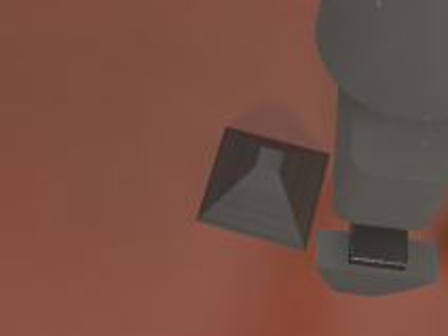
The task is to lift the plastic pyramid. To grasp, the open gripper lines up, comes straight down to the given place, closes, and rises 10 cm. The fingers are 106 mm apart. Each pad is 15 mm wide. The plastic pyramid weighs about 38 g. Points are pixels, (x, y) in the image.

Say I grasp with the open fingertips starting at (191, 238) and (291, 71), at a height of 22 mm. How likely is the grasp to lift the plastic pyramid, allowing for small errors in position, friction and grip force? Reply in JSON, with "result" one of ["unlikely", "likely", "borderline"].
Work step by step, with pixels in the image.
Way in: clear.
The fingers overlap it by 8 mm from their tips.
They meet a corner or a slope.
That's too steep for friction to hold.
Answer: {"result": "unlikely"}
